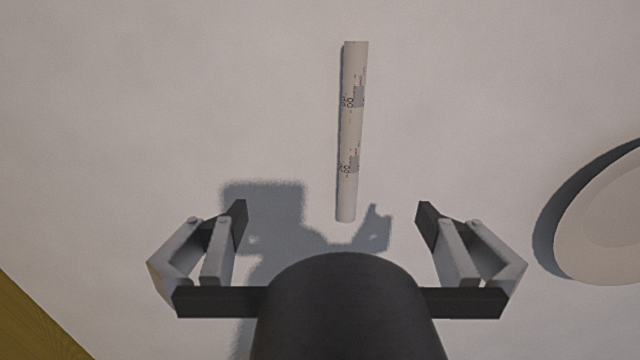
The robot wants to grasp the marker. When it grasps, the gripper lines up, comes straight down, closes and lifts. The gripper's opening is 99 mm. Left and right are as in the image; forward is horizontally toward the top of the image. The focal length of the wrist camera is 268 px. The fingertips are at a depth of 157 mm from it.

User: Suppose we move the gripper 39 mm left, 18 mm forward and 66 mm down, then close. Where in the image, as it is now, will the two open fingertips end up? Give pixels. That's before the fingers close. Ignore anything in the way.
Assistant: [212, 141] and [341, 143]

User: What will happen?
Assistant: A finger hits the marker on the way in.
